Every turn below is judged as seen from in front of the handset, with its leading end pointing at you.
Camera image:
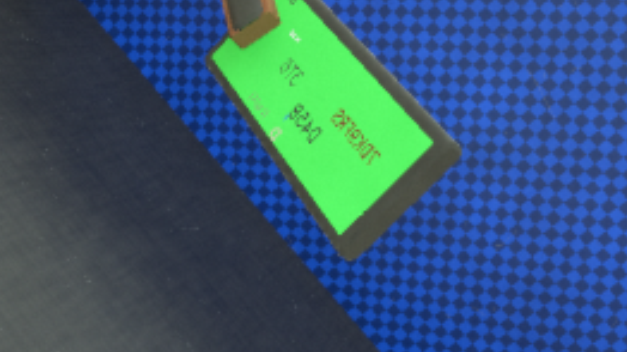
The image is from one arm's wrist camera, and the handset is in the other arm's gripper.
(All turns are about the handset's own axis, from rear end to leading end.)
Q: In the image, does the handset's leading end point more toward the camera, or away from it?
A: Toward

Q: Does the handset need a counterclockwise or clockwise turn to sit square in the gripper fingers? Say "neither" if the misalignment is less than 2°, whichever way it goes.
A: Clockwise
